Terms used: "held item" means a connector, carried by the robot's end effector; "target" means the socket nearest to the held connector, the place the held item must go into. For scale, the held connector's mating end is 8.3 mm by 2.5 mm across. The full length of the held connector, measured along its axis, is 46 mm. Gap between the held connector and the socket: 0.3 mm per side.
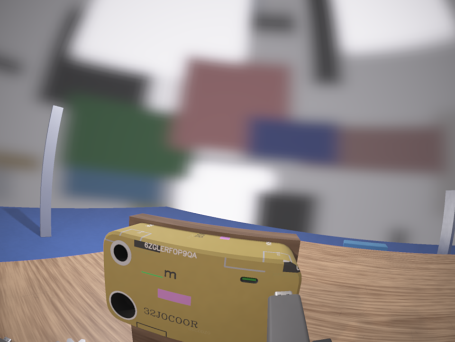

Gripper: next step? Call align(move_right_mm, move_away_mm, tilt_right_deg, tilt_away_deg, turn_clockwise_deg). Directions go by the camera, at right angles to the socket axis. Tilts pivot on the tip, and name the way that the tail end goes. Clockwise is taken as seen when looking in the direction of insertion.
align(-15.8, -3.7, 1, -6, 9)
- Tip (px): x=283, y=293
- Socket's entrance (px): x=249, y=280
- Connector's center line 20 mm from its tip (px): x=285, y=321
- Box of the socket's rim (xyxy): [239, 276, 258, 283]
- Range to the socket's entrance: 11.2 cm
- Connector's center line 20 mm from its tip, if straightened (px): x=287, y=316
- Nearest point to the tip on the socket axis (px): x=247, y=287
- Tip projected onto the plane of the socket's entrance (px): x=281, y=285
